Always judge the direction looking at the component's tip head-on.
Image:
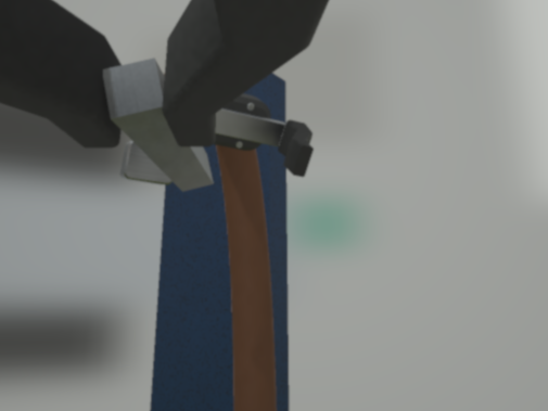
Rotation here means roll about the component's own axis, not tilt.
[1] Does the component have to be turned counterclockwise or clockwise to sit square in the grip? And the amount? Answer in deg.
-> 14° counterclockwise
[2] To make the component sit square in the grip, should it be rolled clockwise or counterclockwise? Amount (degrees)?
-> 14° counterclockwise
